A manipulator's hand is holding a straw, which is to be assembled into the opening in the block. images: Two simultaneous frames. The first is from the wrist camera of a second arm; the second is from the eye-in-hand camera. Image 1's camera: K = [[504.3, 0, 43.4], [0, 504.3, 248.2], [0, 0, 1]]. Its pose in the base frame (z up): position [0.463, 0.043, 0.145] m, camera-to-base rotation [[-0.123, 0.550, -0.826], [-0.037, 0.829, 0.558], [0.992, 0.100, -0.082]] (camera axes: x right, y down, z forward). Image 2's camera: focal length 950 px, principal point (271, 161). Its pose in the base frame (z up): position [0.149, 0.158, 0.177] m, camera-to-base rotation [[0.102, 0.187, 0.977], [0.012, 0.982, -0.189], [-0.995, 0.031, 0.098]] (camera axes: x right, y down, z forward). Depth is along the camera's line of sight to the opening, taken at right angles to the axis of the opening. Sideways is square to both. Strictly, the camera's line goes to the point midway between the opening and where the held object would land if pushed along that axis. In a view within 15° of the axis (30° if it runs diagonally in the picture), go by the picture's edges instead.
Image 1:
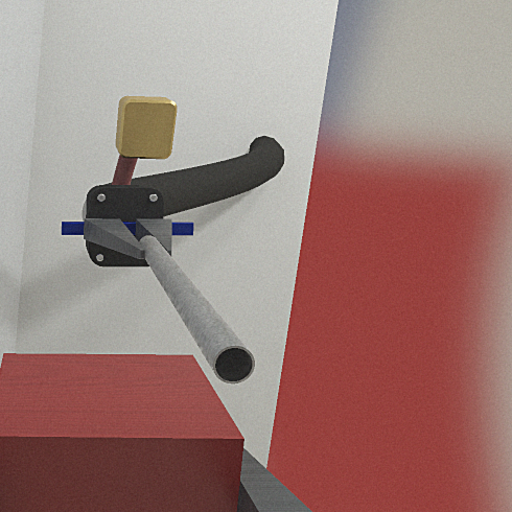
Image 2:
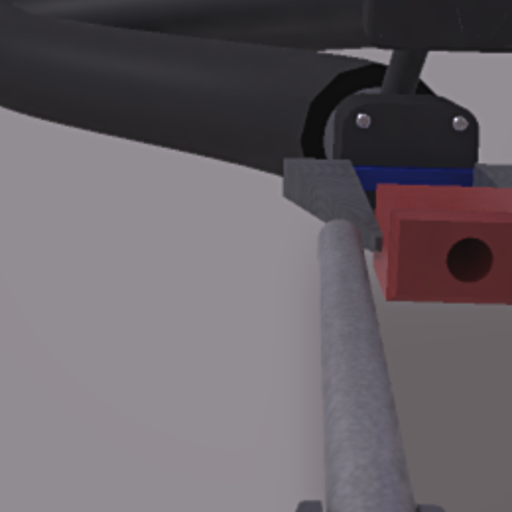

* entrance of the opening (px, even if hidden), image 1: (105, 395)
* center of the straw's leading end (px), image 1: (233, 364)
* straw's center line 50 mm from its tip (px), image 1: (187, 300)
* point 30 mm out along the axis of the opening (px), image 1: (94, 342)
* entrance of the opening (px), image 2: (469, 260)
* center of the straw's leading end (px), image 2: (339, 240)
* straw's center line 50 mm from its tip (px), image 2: (347, 311)
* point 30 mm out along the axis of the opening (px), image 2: (498, 298)
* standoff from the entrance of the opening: 6 mm
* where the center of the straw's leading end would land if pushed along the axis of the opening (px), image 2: (338, 234)
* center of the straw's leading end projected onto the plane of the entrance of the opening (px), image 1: (242, 375)

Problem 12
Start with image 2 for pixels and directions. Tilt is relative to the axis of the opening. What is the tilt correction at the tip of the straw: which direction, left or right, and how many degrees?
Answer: Left, 2°

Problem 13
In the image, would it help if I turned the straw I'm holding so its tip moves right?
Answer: No

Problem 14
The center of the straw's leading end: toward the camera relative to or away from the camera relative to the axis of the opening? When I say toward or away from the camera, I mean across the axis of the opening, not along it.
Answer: toward

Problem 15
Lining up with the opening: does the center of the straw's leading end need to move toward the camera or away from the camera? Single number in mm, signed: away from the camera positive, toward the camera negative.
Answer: 21
